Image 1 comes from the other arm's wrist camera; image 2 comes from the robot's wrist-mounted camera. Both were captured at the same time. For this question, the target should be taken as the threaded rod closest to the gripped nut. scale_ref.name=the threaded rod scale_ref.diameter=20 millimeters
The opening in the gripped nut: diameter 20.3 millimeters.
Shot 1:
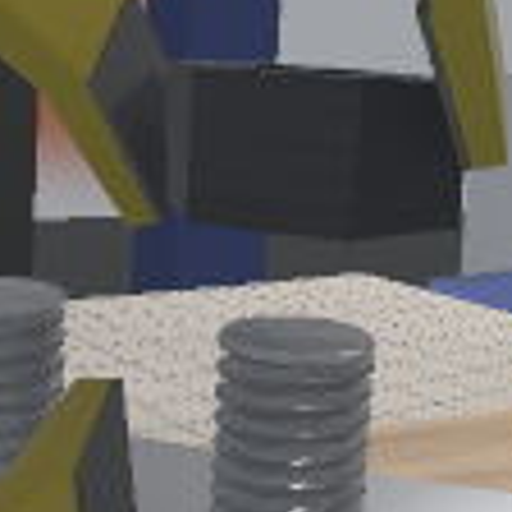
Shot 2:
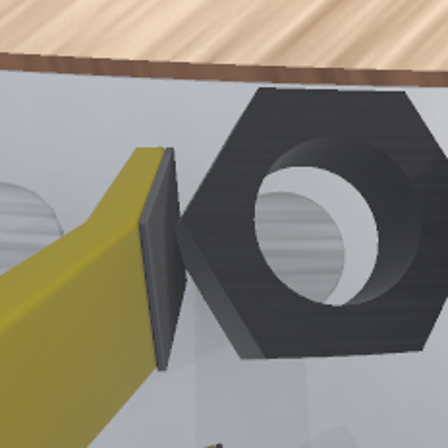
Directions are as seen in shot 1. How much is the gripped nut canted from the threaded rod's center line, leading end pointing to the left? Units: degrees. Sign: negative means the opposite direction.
0
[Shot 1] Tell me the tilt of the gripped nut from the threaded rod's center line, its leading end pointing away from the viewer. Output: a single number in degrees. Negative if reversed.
0
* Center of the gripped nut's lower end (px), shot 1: x=305, y=213
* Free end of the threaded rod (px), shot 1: x=297, y=333
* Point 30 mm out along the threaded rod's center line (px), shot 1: x=313, y=83
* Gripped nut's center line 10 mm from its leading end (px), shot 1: x=311, y=129
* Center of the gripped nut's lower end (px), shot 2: x=305, y=239
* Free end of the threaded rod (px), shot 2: x=283, y=253
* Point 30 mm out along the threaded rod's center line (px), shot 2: x=335, y=220
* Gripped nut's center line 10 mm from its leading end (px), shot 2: x=324, y=228
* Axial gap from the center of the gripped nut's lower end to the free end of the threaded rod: 1.46 cm
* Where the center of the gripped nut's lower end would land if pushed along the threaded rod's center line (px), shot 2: x=283, y=253
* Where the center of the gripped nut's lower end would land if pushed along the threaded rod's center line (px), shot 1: x=297, y=333
